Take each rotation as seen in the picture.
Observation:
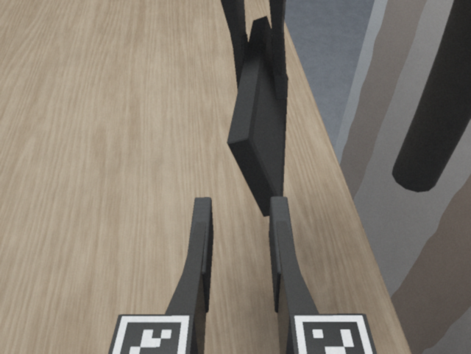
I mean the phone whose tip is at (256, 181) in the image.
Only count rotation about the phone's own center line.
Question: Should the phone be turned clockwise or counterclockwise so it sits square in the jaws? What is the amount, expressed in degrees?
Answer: 13.1° clockwise
